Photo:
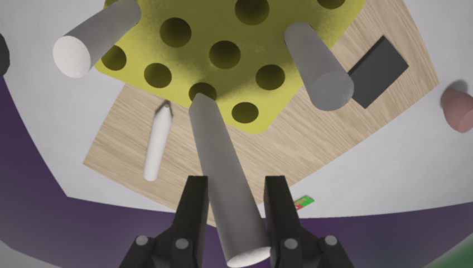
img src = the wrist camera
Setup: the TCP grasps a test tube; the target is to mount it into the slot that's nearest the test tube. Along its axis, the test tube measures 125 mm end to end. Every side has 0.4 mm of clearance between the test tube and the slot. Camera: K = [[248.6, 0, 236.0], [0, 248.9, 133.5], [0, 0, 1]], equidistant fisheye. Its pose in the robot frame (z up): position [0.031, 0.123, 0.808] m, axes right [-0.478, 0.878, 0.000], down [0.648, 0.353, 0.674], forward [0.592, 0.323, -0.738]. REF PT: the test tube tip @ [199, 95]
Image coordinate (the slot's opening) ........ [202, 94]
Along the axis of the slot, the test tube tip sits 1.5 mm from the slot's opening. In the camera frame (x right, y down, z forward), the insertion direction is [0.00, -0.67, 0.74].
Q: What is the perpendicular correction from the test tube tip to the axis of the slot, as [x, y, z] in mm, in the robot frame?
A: [-1.2, 2.2, 0.0]
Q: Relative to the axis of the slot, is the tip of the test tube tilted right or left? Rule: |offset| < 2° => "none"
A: Left
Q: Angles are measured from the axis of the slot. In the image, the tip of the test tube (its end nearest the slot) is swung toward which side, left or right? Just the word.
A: left
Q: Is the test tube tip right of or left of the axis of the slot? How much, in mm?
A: Left, 2.5 mm
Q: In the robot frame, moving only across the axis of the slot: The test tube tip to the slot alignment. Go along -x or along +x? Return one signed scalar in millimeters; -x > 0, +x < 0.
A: +1.2
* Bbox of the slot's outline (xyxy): [188, 82, 217, 106]
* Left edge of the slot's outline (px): [188, 91]
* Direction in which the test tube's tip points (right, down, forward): [-0.28, -0.65, 0.71]
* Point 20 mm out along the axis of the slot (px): [199, 110]
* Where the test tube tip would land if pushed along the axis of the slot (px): [199, 94]
